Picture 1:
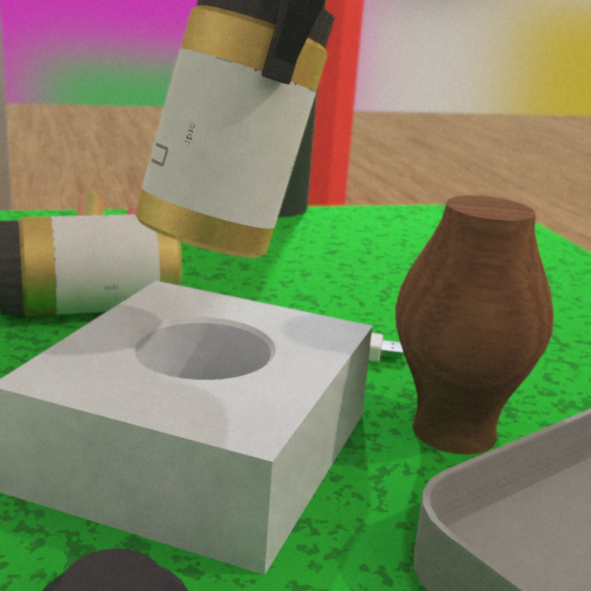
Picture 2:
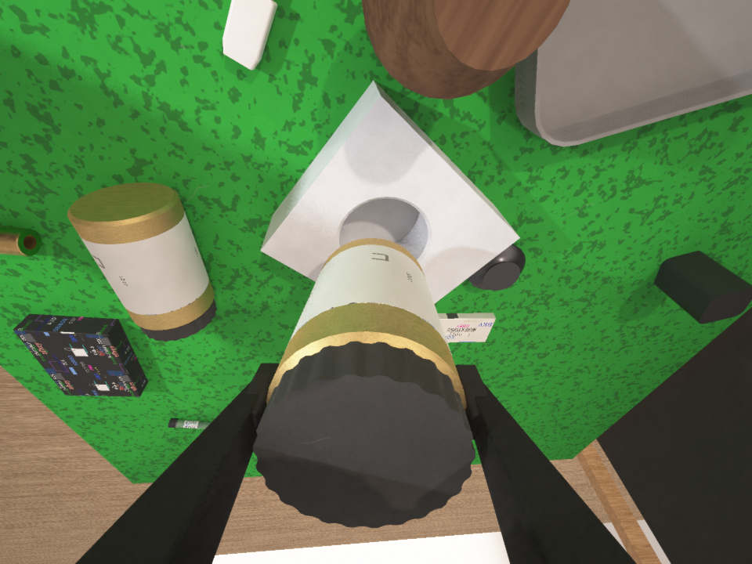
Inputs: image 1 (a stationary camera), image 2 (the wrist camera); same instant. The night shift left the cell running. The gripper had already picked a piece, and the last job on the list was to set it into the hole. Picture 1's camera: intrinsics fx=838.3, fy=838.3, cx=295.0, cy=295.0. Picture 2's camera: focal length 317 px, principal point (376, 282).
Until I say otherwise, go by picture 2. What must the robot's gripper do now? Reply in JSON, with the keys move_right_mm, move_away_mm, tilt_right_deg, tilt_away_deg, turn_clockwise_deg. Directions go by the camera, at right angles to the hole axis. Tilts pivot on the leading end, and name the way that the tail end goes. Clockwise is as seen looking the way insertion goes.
{"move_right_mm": 10.9, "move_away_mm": 1.6, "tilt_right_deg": 3, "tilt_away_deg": 17, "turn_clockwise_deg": 0}
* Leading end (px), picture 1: (200, 237)
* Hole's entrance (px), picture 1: (203, 346)
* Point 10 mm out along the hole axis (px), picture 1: (204, 324)
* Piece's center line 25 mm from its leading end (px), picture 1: (217, 178)
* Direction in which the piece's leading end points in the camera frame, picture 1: [-0.30, 0.94, 0.18]
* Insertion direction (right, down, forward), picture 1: [-0.07, 0.93, 0.37]
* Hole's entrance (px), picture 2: (384, 241)
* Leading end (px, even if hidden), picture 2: (371, 288)
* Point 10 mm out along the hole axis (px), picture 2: (385, 250)
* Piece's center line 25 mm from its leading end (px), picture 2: (370, 311)
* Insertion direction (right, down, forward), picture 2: [-0.08, -0.64, 0.76]
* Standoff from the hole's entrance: 44 mm
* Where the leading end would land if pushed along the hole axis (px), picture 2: (366, 241)
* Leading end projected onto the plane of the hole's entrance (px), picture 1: (197, 335)
